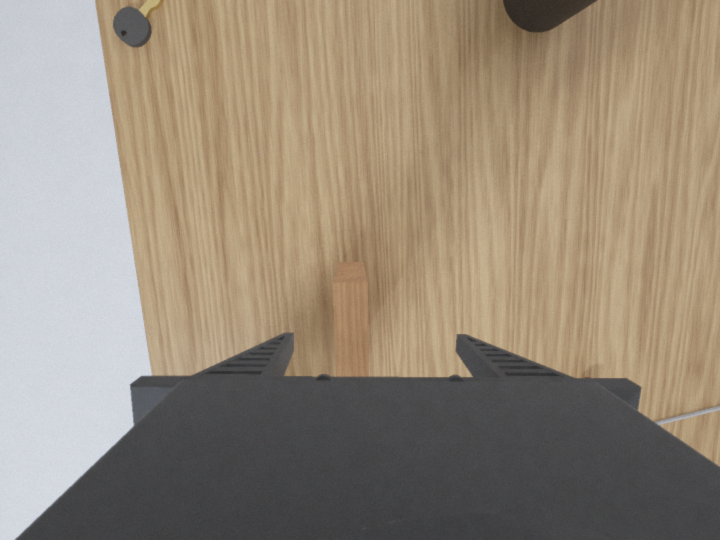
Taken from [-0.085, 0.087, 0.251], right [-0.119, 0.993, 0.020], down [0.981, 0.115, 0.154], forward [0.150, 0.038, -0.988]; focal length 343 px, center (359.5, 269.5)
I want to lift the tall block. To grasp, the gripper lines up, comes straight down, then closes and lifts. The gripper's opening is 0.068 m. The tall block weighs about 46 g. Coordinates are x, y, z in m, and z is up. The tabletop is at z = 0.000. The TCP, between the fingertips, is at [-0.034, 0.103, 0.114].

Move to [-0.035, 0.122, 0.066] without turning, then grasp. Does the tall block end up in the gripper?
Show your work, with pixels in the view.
Open fingertips: [343, 314] and [465, 315]
Their height above the table: 0.066 m
Way in: a finger hits the tall block at [343, 314].
Answer: No.

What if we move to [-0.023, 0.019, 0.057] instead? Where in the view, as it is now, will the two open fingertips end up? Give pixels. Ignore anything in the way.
[163, 309] and [282, 310]

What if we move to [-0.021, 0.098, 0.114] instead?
[279, 370] and [439, 371]

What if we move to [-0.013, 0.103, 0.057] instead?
[306, 341] and [422, 342]

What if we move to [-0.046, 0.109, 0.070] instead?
[321, 292] and [447, 293]

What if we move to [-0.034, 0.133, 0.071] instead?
[363, 319] and [487, 320]

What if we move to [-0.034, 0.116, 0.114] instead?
[326, 344] and [487, 346]

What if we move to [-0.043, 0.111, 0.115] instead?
[316, 325] and [480, 326]

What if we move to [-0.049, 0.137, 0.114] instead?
[379, 316] and [542, 317]
